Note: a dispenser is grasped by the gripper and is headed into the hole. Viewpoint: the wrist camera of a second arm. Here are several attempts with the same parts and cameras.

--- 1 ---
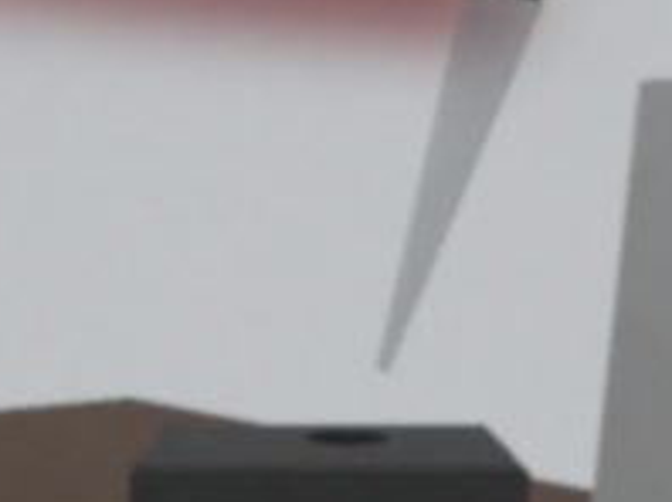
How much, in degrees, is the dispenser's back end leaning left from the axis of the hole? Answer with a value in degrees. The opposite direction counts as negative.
-16
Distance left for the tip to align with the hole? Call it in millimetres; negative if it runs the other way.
4.1
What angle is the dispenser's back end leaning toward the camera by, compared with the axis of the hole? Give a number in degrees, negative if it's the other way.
11
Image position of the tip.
(382, 369)
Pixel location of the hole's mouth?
(346, 437)

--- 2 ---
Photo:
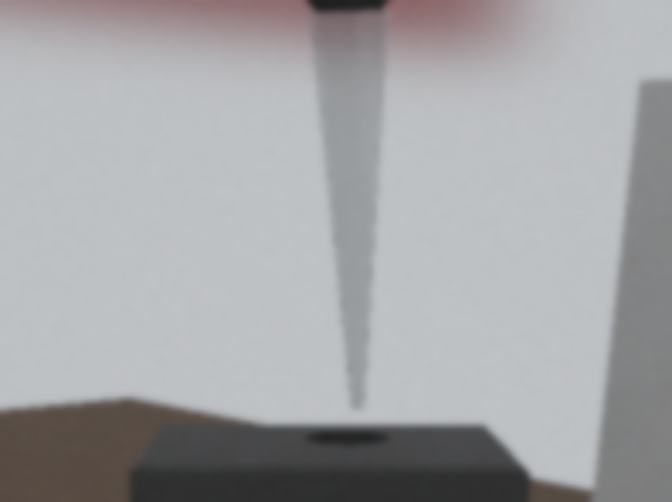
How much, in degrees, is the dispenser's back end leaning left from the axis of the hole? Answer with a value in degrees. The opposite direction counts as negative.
2
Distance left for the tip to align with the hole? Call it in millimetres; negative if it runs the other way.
1.3
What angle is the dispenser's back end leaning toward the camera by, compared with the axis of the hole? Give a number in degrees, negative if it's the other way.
8
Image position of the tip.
(357, 408)
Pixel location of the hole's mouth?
(346, 437)

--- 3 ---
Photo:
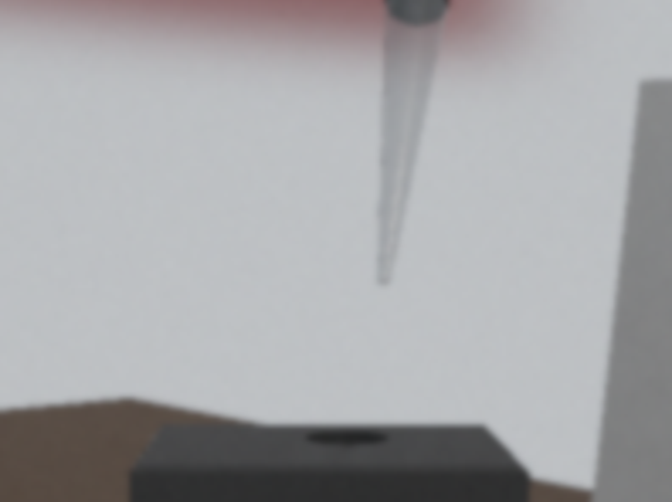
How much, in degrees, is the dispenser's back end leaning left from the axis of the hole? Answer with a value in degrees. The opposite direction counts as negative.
-6
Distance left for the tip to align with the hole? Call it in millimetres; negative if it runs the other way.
4.2
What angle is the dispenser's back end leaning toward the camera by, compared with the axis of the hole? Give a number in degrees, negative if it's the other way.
-34
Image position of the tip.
(383, 282)
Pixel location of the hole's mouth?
(346, 437)

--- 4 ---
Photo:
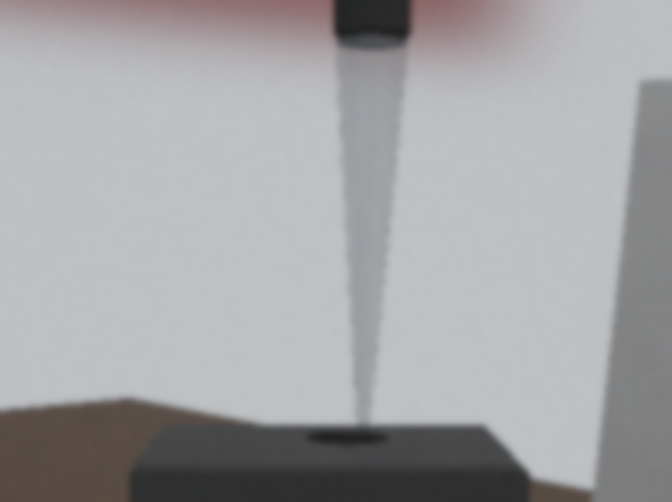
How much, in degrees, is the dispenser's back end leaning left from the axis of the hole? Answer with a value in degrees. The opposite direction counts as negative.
-1
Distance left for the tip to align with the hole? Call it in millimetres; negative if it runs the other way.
1.9
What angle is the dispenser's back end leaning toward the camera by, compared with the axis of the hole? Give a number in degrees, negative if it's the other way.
-2
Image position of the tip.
(363, 426)
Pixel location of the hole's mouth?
(346, 437)

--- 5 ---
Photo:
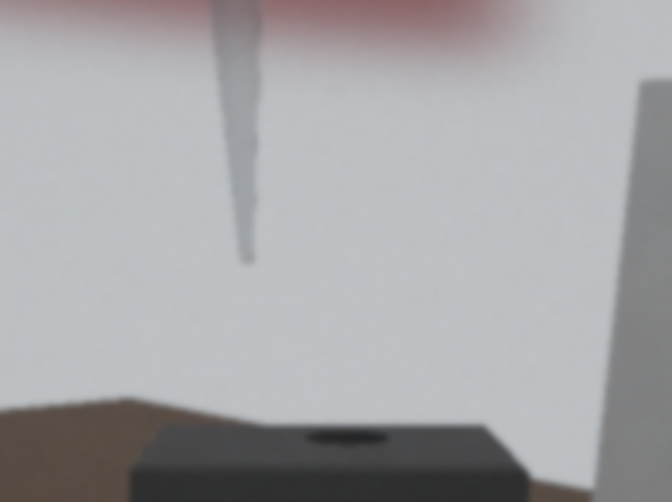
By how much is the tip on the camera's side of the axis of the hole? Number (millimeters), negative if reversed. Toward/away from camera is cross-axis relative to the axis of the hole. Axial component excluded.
-2.0
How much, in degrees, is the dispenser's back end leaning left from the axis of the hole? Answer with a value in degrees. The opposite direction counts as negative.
2
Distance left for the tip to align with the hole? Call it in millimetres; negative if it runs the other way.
-11.8
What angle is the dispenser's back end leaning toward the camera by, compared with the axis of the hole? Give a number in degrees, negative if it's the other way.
-6
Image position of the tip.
(246, 262)
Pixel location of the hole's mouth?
(346, 437)

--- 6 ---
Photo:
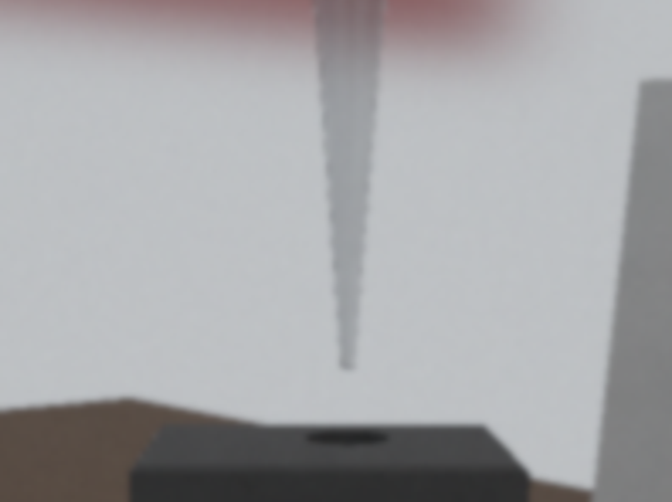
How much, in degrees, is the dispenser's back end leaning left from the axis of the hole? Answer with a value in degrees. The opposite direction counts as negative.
0
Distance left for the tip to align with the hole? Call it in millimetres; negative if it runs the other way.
0.0
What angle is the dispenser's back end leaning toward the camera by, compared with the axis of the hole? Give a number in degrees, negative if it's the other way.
0
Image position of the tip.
(347, 368)
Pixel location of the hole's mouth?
(346, 437)
